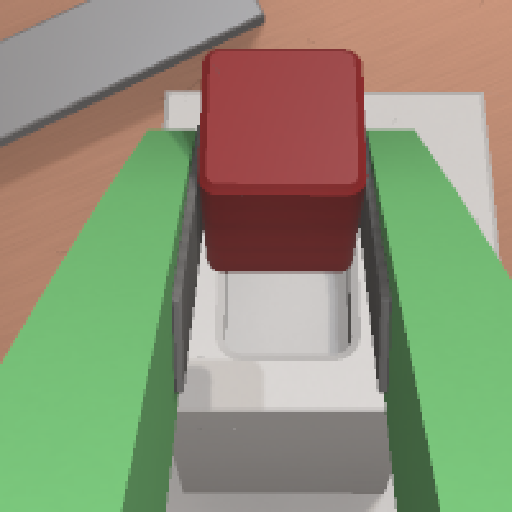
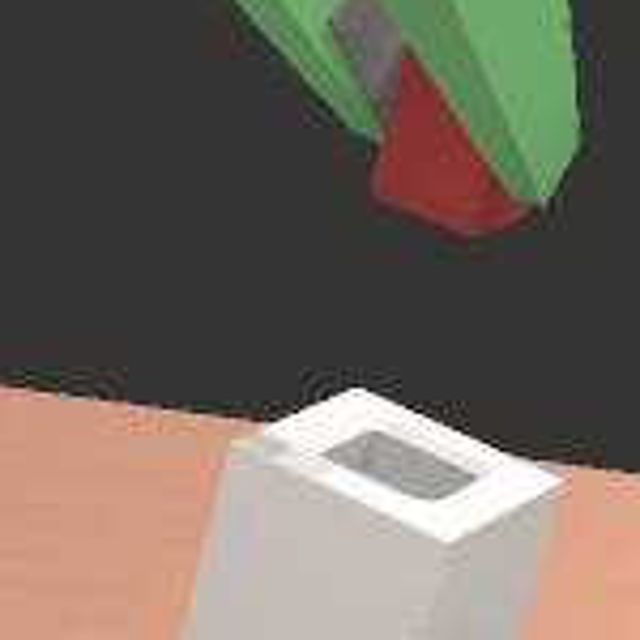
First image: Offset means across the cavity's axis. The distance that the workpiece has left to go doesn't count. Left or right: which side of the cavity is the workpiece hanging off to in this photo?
left
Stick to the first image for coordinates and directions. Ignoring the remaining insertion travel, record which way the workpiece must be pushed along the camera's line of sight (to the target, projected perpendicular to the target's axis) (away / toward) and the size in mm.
Away, 3.3 mm
